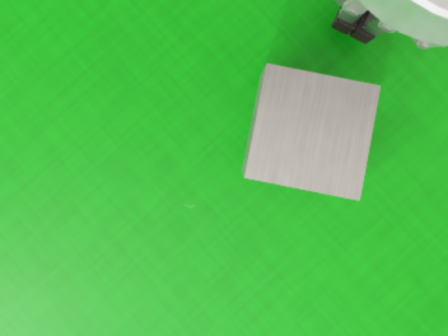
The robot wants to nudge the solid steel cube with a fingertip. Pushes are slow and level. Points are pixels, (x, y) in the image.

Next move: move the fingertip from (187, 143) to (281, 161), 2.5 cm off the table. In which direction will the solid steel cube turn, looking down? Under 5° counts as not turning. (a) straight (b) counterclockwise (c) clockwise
b

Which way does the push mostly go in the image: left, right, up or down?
right
